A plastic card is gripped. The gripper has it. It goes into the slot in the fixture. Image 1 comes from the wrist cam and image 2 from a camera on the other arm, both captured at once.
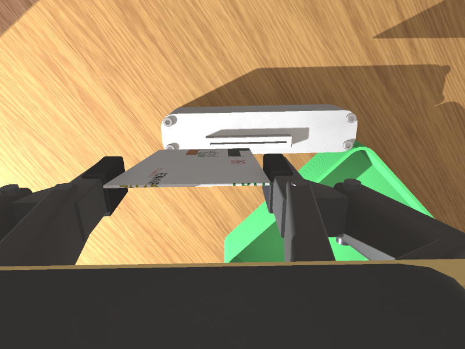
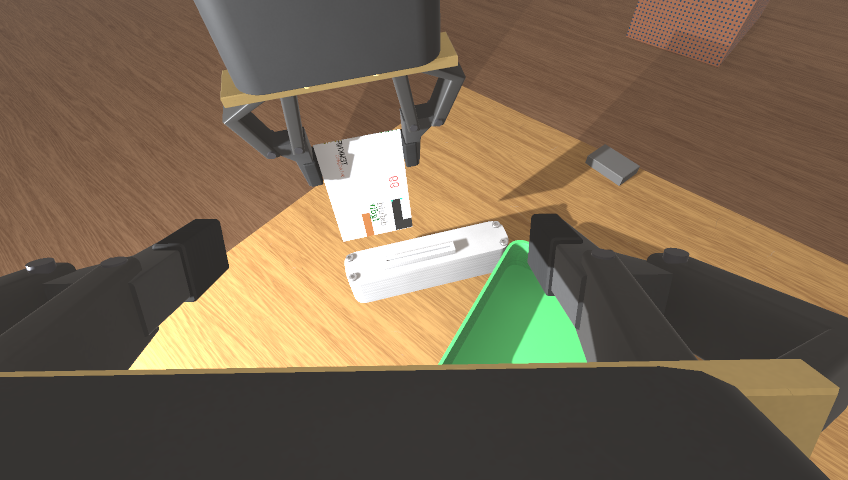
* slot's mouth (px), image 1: [248, 142]
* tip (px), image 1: [204, 149]
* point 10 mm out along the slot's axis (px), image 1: [249, 146]
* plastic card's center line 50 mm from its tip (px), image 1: [197, 164]
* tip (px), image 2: [378, 233]
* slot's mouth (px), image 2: [418, 253]
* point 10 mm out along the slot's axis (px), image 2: [418, 246]
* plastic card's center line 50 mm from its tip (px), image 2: [367, 182]
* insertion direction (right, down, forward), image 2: [0.05, 0.58, 0.81]
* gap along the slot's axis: 32.0 mm
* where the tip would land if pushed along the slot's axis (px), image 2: [383, 256]
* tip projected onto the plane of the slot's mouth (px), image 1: [207, 137]
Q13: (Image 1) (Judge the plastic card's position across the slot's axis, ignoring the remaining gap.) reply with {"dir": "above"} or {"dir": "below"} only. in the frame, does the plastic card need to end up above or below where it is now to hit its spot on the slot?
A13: {"dir": "below"}
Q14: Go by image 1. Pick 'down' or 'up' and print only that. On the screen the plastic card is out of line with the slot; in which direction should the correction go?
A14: down
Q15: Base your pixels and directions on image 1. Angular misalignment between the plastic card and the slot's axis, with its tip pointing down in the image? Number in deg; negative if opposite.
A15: 7.5
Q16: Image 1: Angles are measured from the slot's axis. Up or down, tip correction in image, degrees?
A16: Up 7.5°
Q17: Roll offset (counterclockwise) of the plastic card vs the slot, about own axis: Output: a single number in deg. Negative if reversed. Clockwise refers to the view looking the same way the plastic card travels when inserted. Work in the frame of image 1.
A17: -0.4
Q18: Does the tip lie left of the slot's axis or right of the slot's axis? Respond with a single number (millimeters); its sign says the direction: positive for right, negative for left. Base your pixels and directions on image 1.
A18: -29.1
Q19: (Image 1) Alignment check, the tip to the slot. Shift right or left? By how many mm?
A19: right, 29.1 mm
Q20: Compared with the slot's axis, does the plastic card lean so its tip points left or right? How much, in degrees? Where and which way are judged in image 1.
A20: left, 0.4 degrees
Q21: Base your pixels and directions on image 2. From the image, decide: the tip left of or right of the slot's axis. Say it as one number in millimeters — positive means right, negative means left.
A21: -29.2
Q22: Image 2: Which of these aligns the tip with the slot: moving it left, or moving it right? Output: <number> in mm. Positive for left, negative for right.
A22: -29.2
